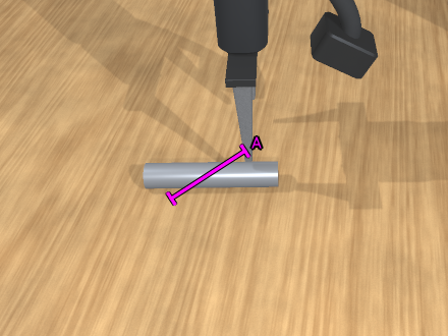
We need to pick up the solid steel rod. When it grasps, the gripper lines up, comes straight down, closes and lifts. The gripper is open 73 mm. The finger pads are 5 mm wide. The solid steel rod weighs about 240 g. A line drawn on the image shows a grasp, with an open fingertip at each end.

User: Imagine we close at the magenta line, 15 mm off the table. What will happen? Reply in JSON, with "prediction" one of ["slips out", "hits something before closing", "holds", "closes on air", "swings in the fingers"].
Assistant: {"prediction": "slips out"}
